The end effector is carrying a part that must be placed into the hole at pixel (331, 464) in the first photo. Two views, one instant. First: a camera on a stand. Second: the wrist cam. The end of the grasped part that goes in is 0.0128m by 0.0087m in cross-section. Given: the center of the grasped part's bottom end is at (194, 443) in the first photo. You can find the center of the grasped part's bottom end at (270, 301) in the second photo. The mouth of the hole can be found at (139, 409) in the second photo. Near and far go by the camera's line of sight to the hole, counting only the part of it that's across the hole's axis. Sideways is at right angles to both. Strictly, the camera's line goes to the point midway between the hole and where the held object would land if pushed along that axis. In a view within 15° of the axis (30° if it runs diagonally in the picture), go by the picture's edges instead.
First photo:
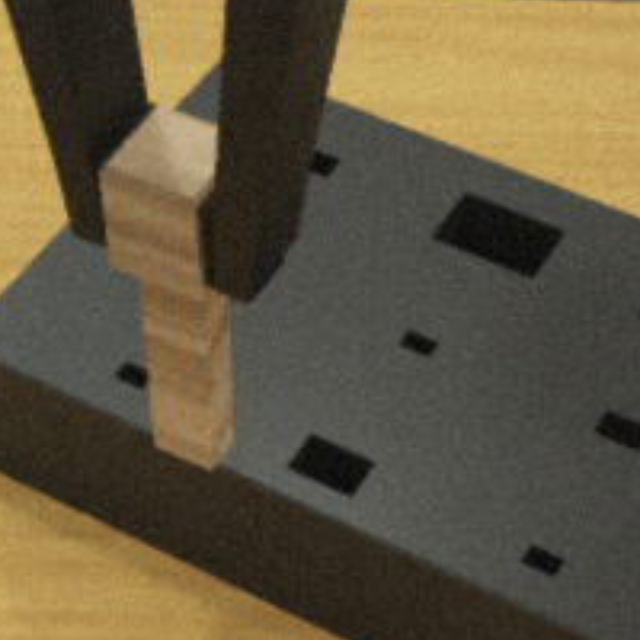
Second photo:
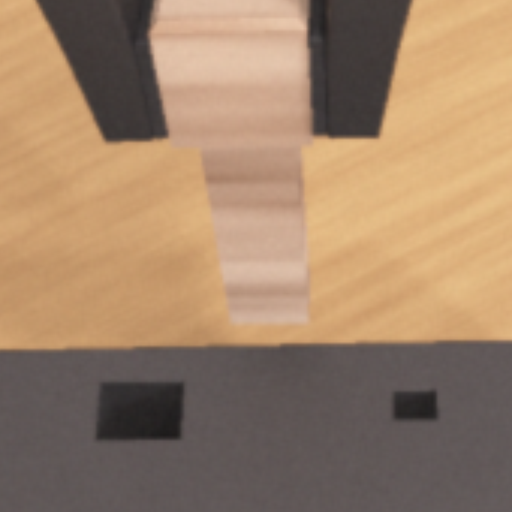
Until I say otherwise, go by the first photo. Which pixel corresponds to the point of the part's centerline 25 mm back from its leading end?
(188, 355)
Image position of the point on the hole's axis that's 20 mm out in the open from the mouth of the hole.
(340, 395)
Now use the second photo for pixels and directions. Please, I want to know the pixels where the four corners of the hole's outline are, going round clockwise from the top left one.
(100, 382), (183, 380), (179, 438), (94, 438)
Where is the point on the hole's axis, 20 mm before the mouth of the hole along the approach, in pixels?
(112, 357)
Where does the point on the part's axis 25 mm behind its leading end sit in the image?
(260, 212)
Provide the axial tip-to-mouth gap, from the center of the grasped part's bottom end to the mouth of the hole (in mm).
8.0 mm
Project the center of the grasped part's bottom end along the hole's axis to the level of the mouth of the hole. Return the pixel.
(275, 324)
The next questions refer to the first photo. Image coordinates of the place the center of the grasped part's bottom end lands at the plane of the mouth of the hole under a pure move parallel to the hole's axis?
(193, 470)
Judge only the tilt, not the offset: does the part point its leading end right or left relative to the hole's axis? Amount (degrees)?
Right, 4 degrees
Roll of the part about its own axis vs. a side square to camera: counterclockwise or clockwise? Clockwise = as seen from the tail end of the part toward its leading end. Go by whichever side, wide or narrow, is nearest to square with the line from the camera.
Clockwise
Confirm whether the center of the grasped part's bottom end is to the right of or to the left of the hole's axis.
Left
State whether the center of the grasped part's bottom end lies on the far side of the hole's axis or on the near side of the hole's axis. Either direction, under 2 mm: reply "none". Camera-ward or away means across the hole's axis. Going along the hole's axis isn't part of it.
Near side
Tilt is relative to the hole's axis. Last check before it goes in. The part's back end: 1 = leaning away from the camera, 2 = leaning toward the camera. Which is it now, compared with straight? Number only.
2
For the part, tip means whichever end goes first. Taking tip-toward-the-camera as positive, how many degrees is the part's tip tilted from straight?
-2 degrees
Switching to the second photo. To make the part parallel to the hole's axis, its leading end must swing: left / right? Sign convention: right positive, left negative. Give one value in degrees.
3
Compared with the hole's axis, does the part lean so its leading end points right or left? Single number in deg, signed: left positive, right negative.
3
